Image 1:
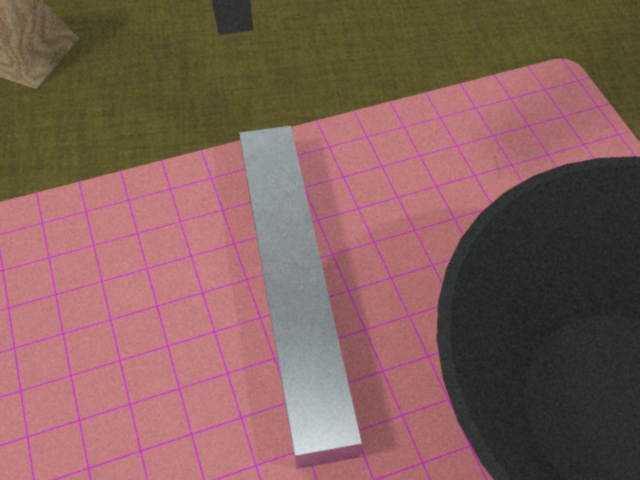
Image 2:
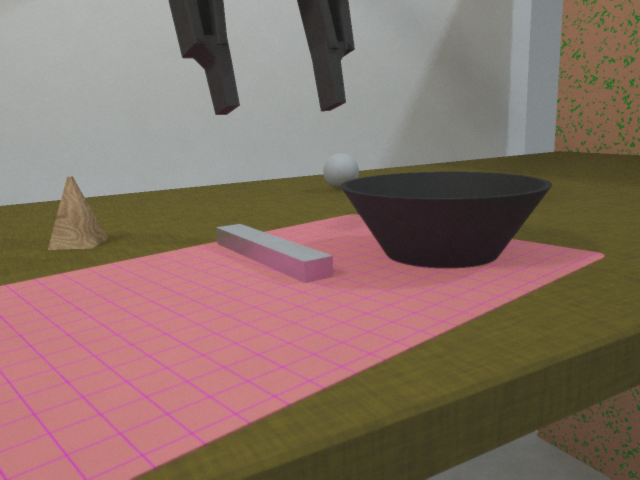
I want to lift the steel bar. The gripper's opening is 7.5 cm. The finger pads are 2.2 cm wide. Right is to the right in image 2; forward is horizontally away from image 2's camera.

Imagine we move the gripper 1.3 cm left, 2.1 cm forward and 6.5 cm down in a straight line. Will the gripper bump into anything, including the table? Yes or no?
No
